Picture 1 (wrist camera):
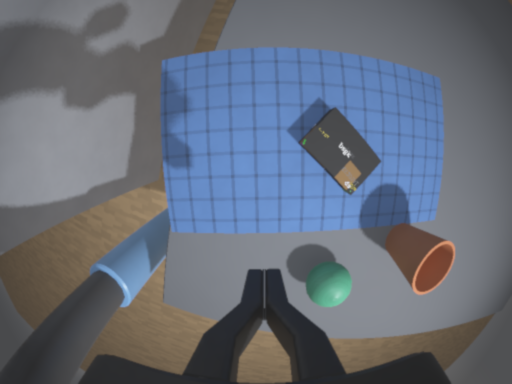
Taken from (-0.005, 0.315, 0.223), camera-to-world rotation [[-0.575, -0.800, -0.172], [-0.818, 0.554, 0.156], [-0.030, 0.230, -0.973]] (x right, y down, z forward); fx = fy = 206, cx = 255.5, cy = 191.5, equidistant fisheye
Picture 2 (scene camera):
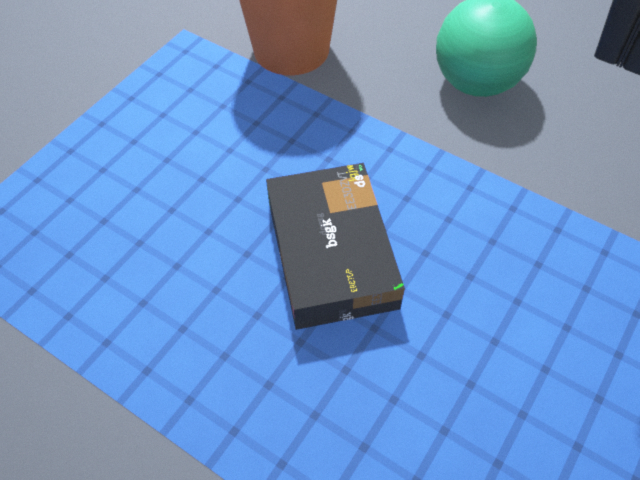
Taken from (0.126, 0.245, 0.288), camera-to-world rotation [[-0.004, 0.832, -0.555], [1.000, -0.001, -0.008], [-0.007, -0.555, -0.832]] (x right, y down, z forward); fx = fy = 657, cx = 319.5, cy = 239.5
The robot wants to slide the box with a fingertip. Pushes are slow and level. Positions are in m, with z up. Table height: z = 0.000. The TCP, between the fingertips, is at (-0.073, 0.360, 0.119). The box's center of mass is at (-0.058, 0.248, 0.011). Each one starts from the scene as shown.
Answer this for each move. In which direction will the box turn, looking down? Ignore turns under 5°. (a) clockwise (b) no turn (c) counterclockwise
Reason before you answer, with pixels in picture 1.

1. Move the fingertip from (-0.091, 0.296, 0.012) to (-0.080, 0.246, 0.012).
Center of mass: (341, 151)
Path: (321, 201) to (353, 167)
Looking along the push, its line passes 0.022 m right of the center of mass.
Pushing on the right turns it counterclockwise.
Answer: c

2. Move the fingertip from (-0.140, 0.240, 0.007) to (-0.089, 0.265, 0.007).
Center of mass: (341, 151)
Path: (375, 205) to (340, 183)
Looking along the push, its line passes 0.029 m left of the center of mass.
Pushing on the left turns it clockwise.
Answer: a

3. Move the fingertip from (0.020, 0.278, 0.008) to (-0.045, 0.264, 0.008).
Center of mass: (341, 151)
Path: (276, 104) to (322, 149)
Looking along the push, its line passes 0.013 m right of the center of mass.
Pushing on the right turns it counterclockwise.
Answer: c

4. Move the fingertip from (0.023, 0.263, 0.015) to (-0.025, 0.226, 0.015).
Center of mass: (341, 151)
Path: (287, 93) to (343, 114)
Looking along the push, its line passes 0.038 m left of the center of mass.
Pushing on the left turns it clockwise.
Answer: a

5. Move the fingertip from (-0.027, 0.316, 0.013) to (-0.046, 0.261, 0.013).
Center of mass: (341, 151)
Path: (273, 162) to (327, 148)
Looking along the push, its line passes 0.007 m left of the center of mass.
Pushing on the left turns it clockwise.
Answer: a

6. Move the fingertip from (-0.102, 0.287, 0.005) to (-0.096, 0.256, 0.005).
Center of mass: (341, 151)
Path: (330, 202) to (349, 183)
Looking along the push, its line passes 0.035 m right of the center of mass.
Pushing on the right turns it counterclockwise.
Answer: c

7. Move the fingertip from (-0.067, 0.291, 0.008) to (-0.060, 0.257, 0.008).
Center of mass: (341, 151)
Path: (313, 180) to (334, 157)
The line of the push goes through the center of mass.
That leaves almost no lever to turn it.
Answer: b

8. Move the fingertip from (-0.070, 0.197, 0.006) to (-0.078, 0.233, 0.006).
Center of mass: (341, 151)
Path: (377, 137) to (358, 159)
Looking along the push, its line passes 0.023 m left of the center of mass.
Pushing on the left turns it clockwise.
Answer: a
